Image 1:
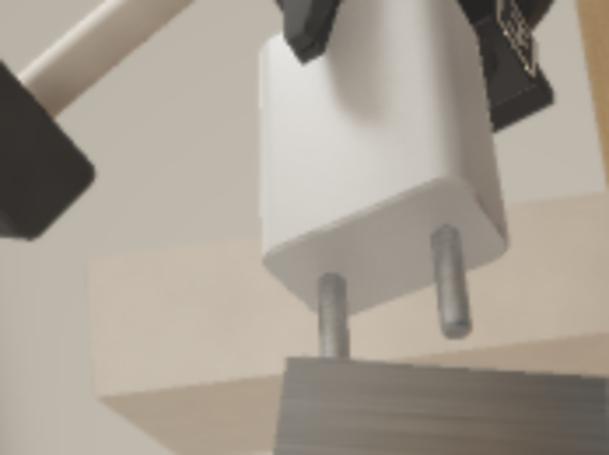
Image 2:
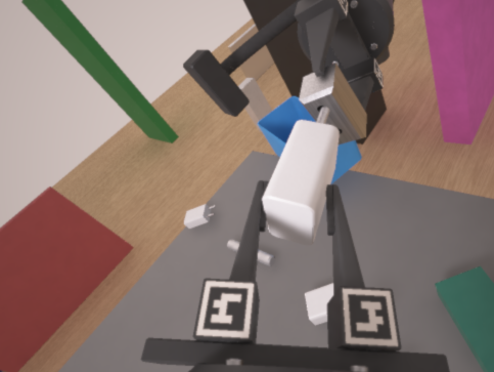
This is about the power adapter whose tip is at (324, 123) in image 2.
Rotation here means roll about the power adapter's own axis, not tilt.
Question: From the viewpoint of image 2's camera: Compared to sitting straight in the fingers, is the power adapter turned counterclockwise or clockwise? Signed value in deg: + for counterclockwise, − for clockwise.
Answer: +6
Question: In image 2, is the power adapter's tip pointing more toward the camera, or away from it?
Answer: Away
